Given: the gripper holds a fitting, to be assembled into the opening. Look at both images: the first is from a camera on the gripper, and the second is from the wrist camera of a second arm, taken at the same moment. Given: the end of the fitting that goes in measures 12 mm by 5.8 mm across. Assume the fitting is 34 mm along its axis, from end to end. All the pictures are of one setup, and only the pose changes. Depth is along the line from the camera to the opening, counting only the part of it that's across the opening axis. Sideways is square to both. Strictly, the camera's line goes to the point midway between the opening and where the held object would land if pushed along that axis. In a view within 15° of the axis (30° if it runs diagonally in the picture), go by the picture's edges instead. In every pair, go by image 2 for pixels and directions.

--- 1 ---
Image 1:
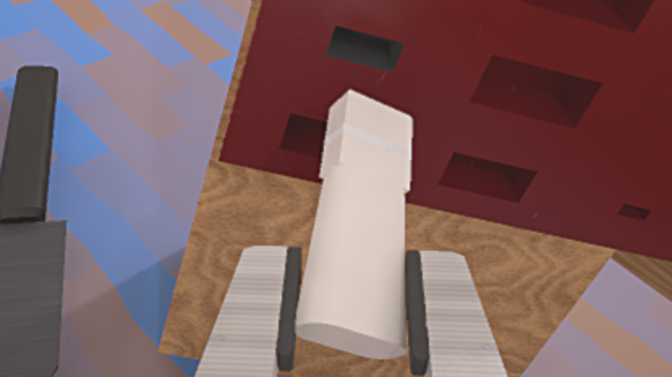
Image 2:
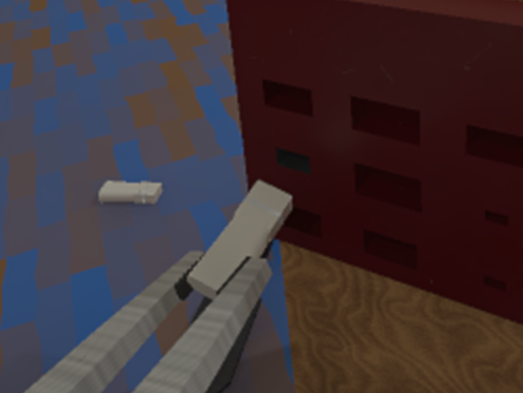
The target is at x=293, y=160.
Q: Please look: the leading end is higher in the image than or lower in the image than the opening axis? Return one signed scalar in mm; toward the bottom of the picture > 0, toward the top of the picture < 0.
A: 3.3

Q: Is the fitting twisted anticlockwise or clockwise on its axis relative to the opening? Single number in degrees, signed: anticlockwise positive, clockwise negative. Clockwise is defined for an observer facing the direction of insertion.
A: -14

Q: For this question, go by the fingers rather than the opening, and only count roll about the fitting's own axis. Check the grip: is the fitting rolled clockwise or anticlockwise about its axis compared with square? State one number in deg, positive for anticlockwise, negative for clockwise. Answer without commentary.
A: -30

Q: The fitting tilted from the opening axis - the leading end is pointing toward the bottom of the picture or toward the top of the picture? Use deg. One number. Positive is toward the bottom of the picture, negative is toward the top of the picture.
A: -11

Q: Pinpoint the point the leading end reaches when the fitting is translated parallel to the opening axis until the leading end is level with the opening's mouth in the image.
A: x=298, y=170

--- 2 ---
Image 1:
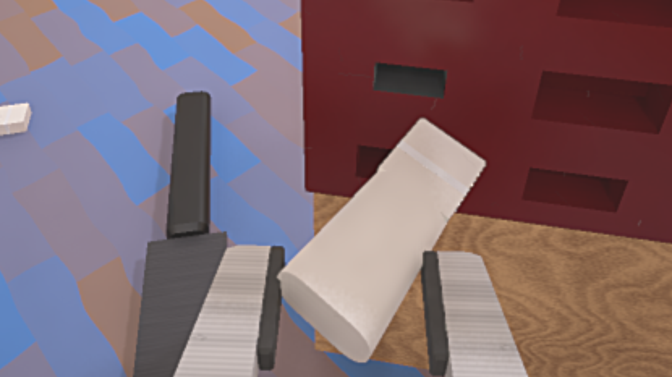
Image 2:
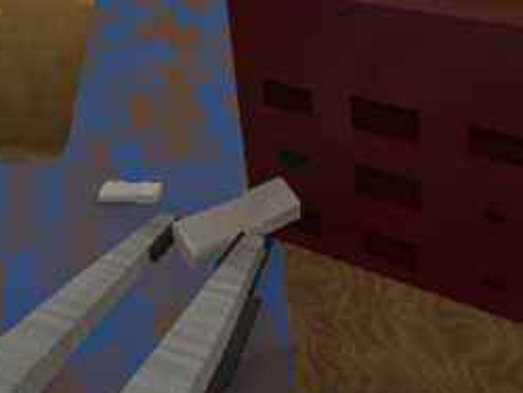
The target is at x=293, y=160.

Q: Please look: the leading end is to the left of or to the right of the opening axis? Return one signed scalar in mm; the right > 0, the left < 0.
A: 7.1

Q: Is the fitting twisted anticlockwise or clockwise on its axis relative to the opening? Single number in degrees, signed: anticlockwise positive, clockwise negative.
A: -13

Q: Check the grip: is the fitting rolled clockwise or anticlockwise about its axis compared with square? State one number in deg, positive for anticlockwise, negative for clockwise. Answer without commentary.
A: -13

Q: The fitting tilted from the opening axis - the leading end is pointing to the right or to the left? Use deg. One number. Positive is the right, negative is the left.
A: 20

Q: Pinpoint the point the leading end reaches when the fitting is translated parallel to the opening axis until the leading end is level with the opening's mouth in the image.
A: x=313, y=172

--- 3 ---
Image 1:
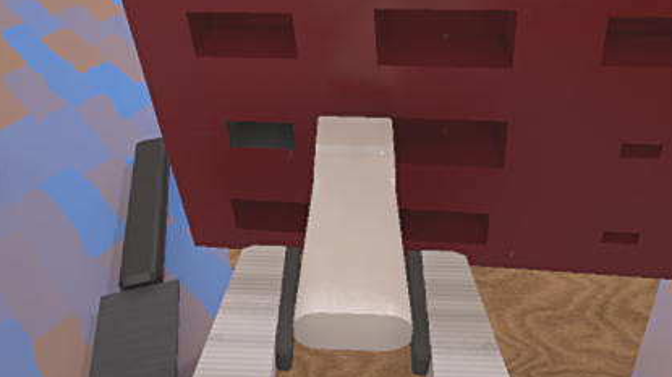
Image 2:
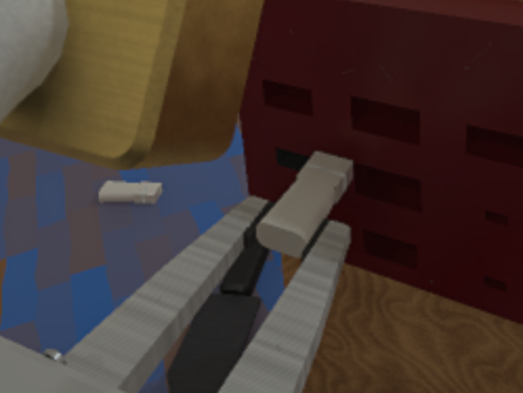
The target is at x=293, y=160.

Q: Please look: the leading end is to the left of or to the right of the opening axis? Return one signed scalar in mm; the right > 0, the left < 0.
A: 9.6

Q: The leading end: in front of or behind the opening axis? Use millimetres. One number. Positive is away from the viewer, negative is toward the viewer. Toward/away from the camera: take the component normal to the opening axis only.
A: -17.1

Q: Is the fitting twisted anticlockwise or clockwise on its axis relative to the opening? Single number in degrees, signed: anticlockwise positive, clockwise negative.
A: -5

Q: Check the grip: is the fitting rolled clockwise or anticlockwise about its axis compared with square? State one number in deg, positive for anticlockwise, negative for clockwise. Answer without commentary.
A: 0

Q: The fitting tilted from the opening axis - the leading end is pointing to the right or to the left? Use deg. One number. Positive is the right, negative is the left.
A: -5

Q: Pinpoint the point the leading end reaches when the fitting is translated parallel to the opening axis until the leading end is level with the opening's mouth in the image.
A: x=342, y=155

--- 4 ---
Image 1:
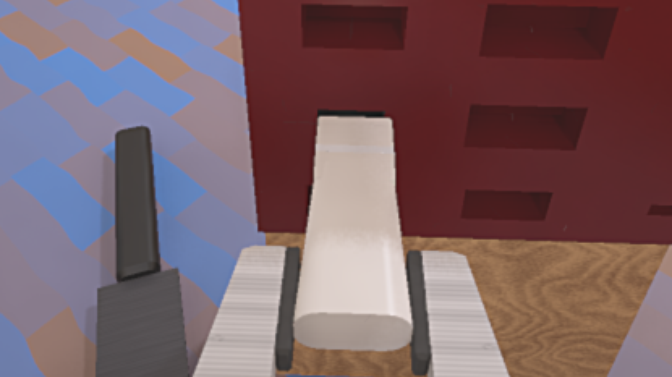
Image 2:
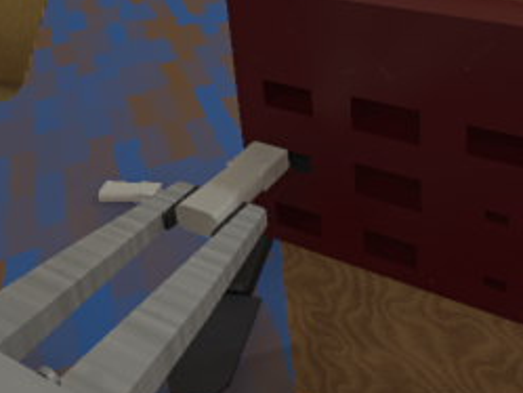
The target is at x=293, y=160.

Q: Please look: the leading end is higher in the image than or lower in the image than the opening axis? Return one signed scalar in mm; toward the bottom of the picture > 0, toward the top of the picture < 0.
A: -6.0

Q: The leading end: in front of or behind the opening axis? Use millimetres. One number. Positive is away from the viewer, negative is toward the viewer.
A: -7.3

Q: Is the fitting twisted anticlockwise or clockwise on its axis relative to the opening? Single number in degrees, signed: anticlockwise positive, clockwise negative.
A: 0

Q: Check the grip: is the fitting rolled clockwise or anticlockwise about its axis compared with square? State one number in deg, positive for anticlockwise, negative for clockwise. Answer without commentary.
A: 0

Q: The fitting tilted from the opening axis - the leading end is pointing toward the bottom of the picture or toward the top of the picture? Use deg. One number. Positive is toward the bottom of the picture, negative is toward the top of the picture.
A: 0

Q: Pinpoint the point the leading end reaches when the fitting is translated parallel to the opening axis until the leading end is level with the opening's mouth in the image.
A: x=292, y=135
